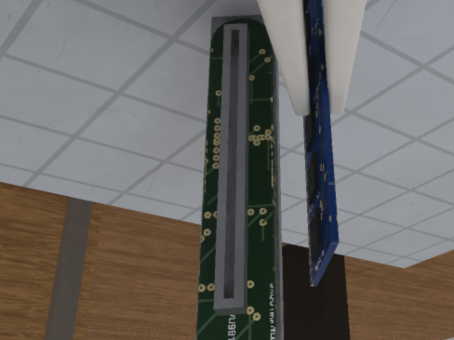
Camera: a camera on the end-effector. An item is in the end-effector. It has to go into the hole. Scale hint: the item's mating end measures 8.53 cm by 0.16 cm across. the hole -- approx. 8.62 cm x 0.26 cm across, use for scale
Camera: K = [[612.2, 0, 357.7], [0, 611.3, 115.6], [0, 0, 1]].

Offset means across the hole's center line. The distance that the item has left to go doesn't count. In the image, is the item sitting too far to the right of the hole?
Yes
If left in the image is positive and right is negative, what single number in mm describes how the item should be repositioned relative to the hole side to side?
+21.0 mm
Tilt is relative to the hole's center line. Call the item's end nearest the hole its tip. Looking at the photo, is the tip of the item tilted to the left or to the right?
To the left.
